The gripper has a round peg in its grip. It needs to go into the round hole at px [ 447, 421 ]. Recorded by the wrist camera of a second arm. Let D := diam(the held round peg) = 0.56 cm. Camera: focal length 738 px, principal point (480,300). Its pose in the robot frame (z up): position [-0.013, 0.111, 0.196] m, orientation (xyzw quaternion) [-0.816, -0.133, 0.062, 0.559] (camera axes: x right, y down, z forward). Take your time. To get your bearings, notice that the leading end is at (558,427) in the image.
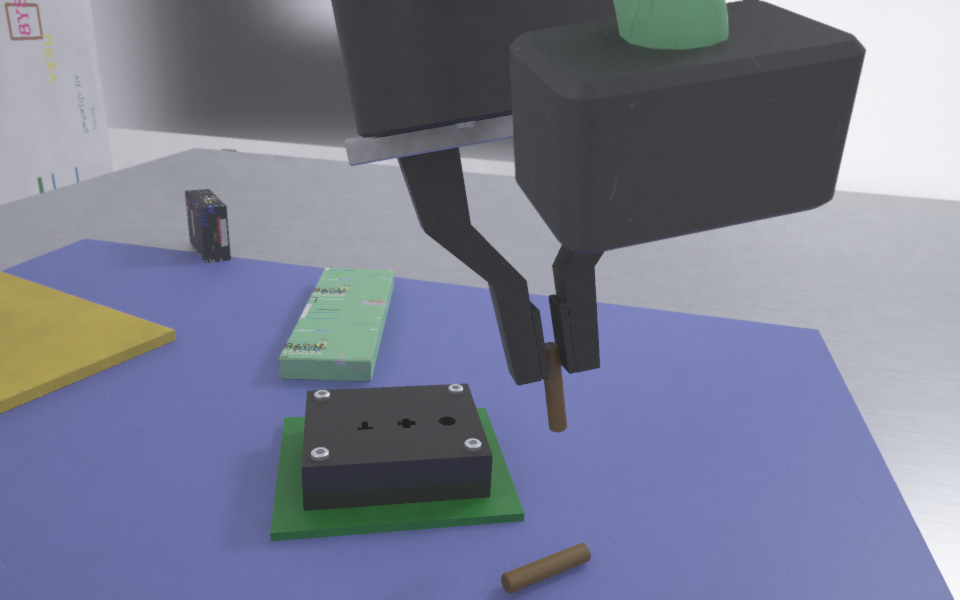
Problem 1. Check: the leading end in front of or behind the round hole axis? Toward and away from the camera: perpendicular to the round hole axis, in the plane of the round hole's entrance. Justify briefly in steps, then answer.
Leading end at (558,427), round hole at (447,421)
Gap along the axis ≈ 15.2 mm
Pushed straight in, it lands at (554,470)
Its miss has a component of 41.2 px toward the viewer
Scale that way ≈ 1.68 px/mm
Offset = 41.2 / 1.68 = 24.5 mm
=> in front
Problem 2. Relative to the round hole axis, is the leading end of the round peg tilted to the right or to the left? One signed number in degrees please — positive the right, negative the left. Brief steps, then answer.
Leading end at (558,427)
20 mm back along its center line: (552,370)
If it were straight, that would be at (564,368)
The difference has a component of 12.0 px to the left
At about 3.43 px/mm, that's 12.0 / 3.43 = 3.5 mm
Its rear end leans asin(3.5 / 20) = 10° that way, so its leading end points to the right
=> +10
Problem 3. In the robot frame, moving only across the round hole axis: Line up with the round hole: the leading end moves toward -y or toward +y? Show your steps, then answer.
Move to the right ≈ -35.8 mm, along [0.97, 0.23, 0.00]
Move away from the viewer ≈ 24.6 mm, along [-0.23, 0.97, 0.00]
y: -35.8 × 0.23 + 24.6 × 0.97 = 15.6 mm
=> +y
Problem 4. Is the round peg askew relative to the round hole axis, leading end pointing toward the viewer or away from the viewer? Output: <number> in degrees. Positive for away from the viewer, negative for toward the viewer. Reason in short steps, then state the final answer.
Leading end at (558,427)
20 mm back along its center line: (552,370)
If it were straight, that would be at (564,368)
The difference has a component of 1.7 px toward the viewer
At about 1.55 px/mm, that's 1.7 / 1.55 = 1.1 mm
Its rear end leans asin(1.1 / 20) = 3° that way, so its leading end points away from the viewer
=> +3
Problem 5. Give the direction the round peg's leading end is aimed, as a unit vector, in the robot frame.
[0.16, 0.09, -0.98]
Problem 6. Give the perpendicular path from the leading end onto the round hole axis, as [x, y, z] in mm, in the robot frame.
[-40.5, 15.7, 0.0]
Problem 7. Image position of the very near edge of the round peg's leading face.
(558,433)
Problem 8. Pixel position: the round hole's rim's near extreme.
(446,425)
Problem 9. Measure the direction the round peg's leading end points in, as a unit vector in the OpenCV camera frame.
[0.13, 0.90, 0.41]
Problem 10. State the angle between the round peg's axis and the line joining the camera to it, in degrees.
56°
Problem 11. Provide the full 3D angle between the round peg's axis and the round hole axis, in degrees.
11°
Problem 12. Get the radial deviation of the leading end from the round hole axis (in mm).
43.4 mm
